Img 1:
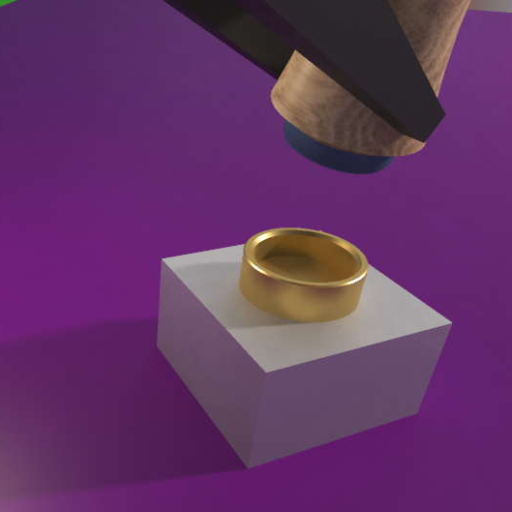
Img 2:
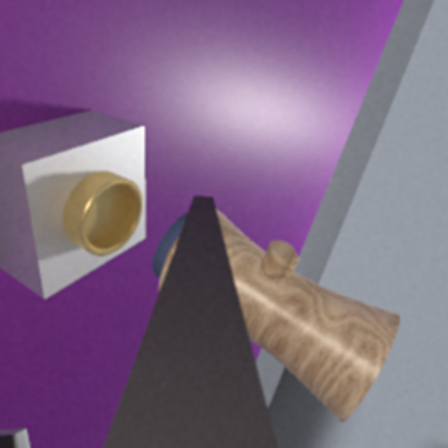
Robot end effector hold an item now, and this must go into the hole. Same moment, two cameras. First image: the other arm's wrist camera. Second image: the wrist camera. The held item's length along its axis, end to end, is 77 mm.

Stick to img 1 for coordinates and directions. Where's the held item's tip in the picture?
[335, 145]

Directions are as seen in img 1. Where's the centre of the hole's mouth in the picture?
[305, 254]

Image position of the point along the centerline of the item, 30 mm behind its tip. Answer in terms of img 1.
[389, 13]

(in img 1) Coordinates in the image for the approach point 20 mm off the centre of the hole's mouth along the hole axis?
[320, 183]

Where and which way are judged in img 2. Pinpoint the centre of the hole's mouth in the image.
[114, 218]

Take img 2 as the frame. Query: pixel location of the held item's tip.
[174, 242]

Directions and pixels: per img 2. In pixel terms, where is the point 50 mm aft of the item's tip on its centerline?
[292, 318]

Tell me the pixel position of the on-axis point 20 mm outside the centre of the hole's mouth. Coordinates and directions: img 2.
[151, 236]

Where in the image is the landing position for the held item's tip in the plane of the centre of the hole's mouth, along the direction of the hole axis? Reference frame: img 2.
[119, 215]

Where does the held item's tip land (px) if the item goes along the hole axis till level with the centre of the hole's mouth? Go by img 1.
[312, 253]

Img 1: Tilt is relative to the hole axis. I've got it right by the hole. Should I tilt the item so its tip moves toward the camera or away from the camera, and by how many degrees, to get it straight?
Tip toward the camera, 6.3°

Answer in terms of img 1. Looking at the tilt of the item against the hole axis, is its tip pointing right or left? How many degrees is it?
Left, 9.9°

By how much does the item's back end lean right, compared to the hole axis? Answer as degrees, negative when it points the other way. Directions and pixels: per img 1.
9.9

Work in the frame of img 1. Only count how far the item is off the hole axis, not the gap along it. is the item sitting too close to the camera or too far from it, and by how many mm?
too far from the camera, 1.5 mm
